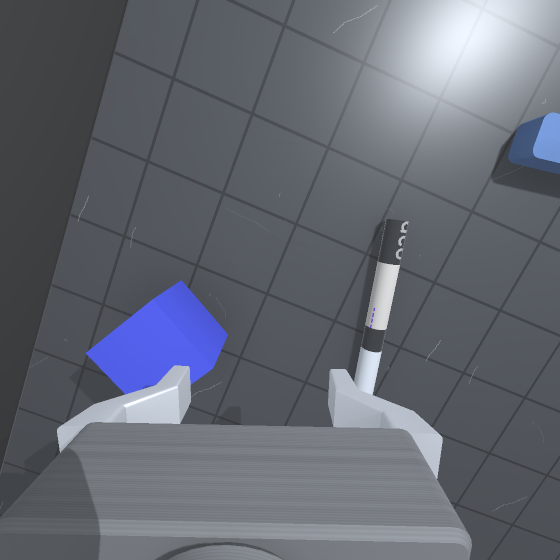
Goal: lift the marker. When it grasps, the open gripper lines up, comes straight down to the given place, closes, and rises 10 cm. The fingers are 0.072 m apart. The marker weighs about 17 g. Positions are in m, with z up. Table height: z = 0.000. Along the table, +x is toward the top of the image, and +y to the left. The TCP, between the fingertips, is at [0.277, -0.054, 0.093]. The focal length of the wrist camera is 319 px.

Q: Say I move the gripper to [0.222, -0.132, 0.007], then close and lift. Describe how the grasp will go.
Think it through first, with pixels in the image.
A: Open fingertips: [318, 389] and [406, 391]
Their height above the table: 0.007 m
Way in: clear.
The fingers overlap it by 0.009 m from their tips.
Width at the pads: 0.016 m
Once gripped, the pads press on it head-on.
Weight: about 17 g
Center of mass: [378, 312], 0.065 m horizontally from the middle of where it's gripped
The pads can hold that.
Answer: It's held firmly, and lifts cleanly.

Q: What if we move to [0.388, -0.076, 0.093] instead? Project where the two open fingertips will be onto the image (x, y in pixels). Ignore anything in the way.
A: [224, 157] and [385, 160]

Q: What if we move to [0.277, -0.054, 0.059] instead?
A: [205, 355] and [320, 358]

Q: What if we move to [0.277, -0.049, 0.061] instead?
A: [197, 357] and [313, 359]

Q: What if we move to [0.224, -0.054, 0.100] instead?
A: [192, 480] and [327, 483]

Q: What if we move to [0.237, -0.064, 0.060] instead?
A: [224, 412] and [335, 415]

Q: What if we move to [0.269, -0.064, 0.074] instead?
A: [218, 379] and [341, 382]

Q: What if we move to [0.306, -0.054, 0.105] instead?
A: [179, 340] and [334, 343]

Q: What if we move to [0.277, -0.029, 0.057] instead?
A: [167, 354] and [281, 356]
